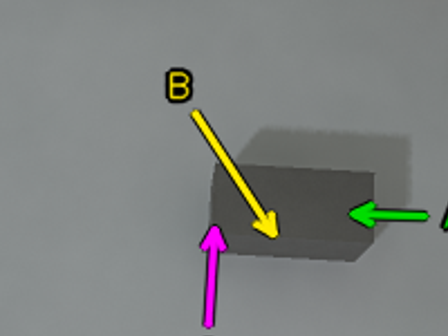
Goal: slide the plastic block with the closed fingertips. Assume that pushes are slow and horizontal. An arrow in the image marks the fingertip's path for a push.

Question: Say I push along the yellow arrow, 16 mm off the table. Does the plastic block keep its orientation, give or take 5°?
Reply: No
